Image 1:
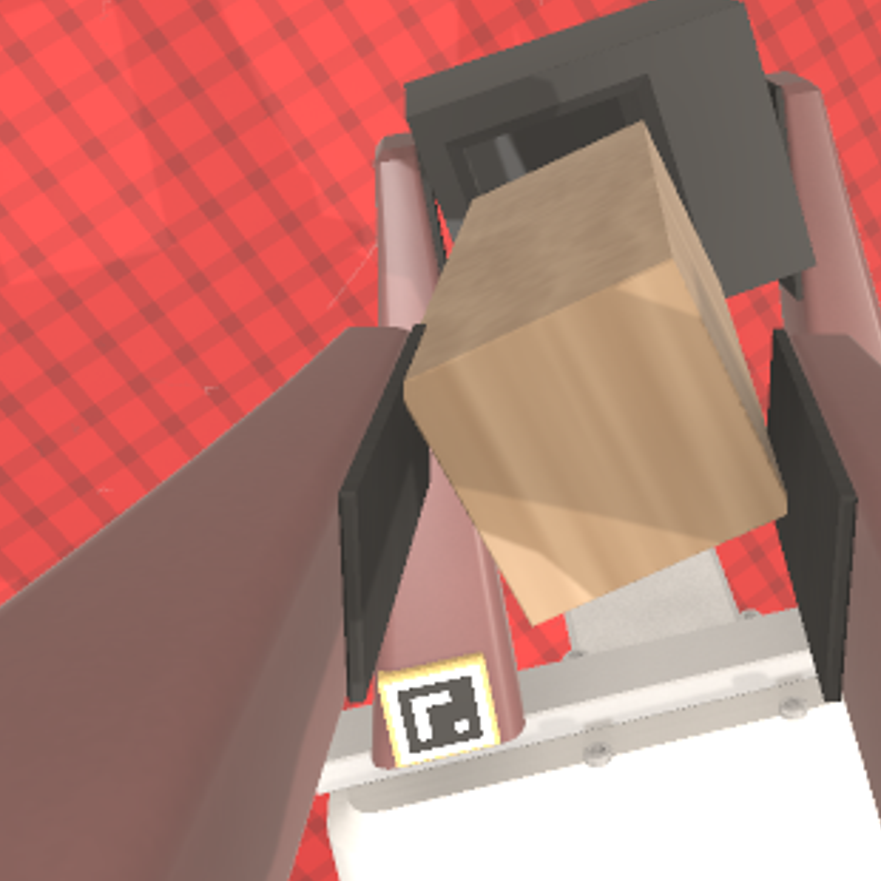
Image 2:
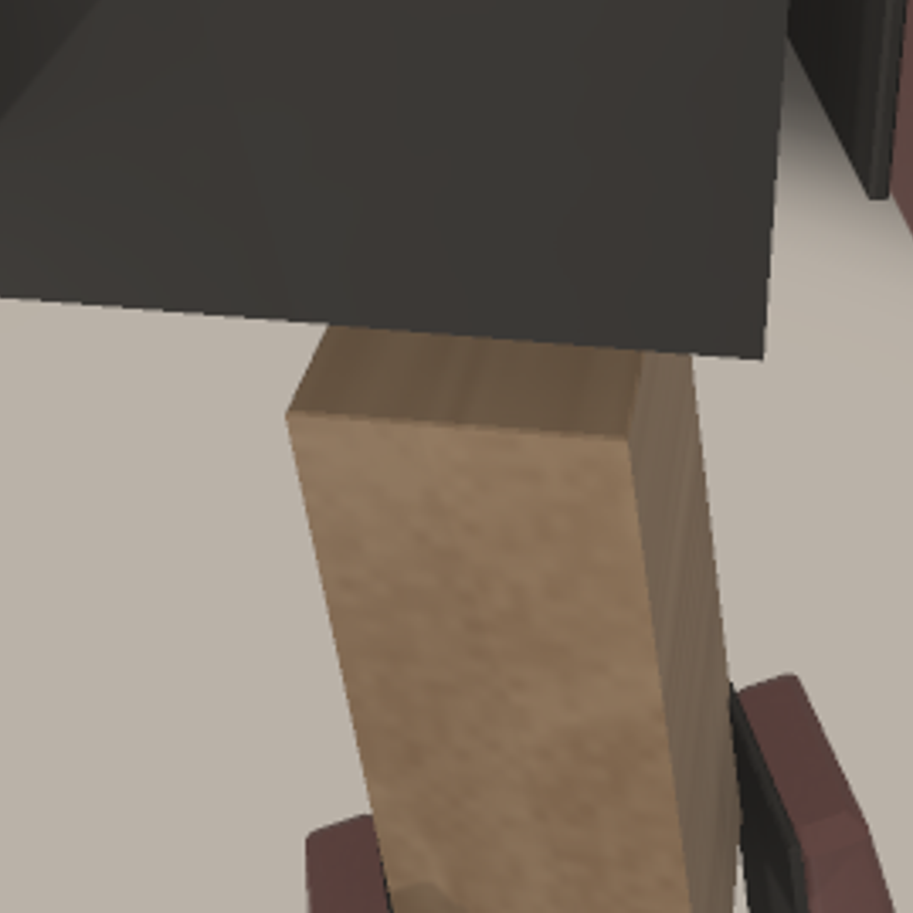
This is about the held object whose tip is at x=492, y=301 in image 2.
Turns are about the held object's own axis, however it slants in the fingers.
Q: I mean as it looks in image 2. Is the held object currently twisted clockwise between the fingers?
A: yes

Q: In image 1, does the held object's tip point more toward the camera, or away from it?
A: away
